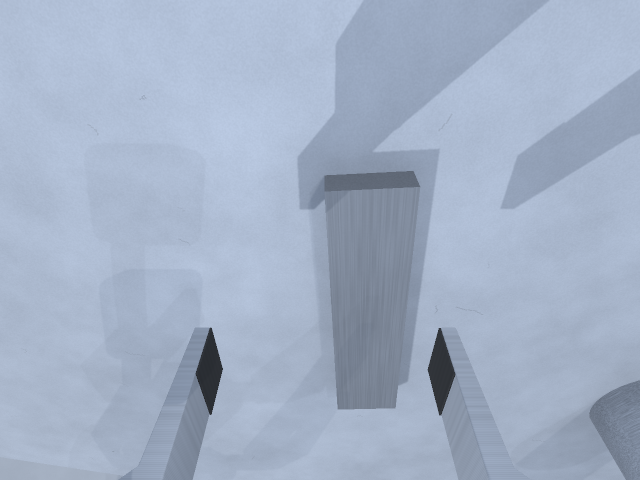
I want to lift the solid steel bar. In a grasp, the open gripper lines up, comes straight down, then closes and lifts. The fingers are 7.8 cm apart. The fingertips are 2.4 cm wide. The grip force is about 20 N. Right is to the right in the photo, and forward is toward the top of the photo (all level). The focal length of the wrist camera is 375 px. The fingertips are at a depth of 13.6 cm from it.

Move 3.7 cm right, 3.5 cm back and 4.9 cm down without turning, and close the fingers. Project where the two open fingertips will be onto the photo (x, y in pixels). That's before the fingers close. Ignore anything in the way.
[319, 314] and [469, 315]

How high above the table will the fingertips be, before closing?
0.6 cm

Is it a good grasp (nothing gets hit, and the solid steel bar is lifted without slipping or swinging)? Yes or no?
Yes
